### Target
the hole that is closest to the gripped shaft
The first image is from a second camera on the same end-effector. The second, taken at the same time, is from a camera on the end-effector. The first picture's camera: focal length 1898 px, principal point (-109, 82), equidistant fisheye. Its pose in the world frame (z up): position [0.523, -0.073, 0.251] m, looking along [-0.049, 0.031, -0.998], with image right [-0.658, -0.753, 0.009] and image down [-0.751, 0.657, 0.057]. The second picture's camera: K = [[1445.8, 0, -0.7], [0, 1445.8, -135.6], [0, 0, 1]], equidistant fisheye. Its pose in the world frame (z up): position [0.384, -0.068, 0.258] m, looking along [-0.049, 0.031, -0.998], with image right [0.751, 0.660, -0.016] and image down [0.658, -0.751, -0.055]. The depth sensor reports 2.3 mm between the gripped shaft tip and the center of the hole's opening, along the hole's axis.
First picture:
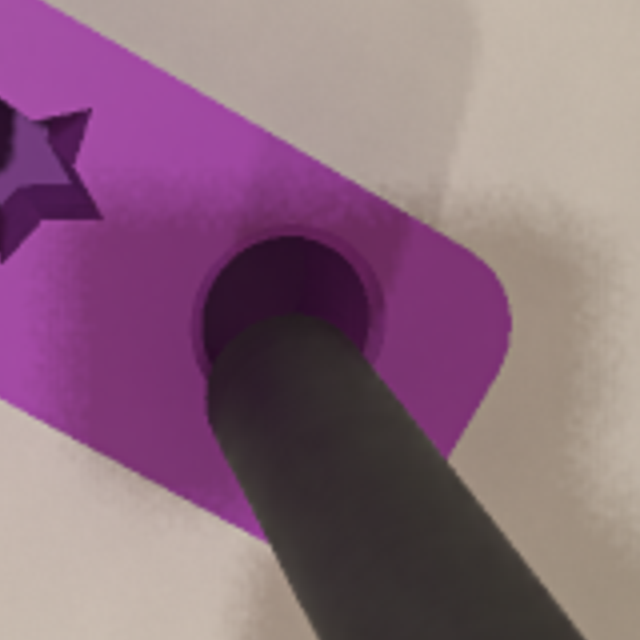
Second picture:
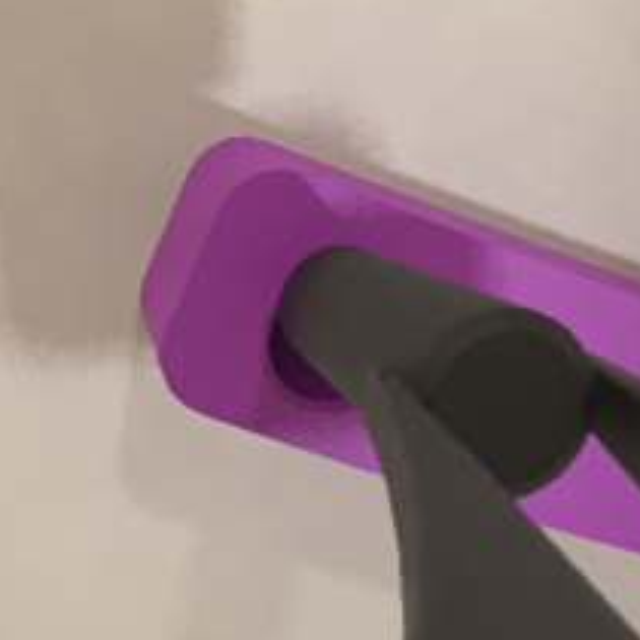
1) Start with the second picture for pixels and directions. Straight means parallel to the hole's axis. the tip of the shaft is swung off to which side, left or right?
right

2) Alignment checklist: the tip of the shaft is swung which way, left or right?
right

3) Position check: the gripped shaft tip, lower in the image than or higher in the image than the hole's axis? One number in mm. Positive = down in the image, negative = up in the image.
-7.0

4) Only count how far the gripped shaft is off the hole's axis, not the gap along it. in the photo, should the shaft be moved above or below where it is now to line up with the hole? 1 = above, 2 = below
2

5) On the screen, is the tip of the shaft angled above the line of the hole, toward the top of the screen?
No

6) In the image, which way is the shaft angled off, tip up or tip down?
Tip down

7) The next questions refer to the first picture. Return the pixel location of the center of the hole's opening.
(289, 324)

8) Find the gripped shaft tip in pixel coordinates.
(283, 387)

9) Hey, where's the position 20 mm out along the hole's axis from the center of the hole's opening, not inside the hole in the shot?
(329, 358)

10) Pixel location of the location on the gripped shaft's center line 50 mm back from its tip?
(404, 578)

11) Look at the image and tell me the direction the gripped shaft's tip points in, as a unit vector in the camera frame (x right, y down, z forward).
[-0.03, -0.20, 0.98]

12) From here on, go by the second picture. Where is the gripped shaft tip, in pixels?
(337, 304)

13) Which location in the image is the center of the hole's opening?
(332, 344)

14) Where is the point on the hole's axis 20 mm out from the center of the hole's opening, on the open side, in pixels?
(361, 380)

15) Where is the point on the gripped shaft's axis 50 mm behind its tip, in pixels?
(409, 348)

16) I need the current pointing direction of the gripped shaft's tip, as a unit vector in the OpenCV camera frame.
[0.06, 0.19, 0.98]

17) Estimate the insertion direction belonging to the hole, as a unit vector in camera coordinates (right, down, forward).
[0.02, 0.06, 1.00]

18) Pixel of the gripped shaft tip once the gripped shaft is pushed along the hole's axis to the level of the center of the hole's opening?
(334, 301)

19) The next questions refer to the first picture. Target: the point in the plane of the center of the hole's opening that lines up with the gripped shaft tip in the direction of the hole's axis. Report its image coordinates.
(278, 383)
